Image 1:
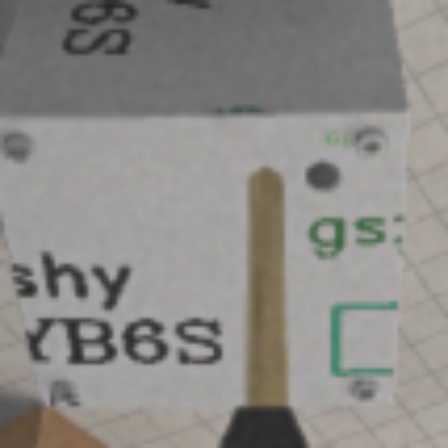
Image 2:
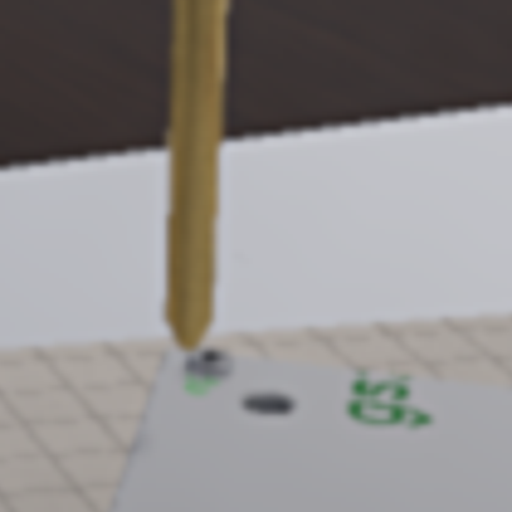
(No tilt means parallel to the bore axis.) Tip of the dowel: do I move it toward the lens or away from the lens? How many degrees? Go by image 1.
Toward the lens, 4°
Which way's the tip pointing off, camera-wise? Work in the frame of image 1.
Away from the camera.
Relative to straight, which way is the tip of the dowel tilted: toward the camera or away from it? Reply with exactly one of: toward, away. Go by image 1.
away
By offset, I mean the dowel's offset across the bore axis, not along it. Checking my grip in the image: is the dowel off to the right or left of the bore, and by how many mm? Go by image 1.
Left, 8 mm
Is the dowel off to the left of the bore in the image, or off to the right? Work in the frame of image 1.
It's off to the left.
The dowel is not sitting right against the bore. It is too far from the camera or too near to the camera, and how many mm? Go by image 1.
Too near to the camera, by 8 mm.
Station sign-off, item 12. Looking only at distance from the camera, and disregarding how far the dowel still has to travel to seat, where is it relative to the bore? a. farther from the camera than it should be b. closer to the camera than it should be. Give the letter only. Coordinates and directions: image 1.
b
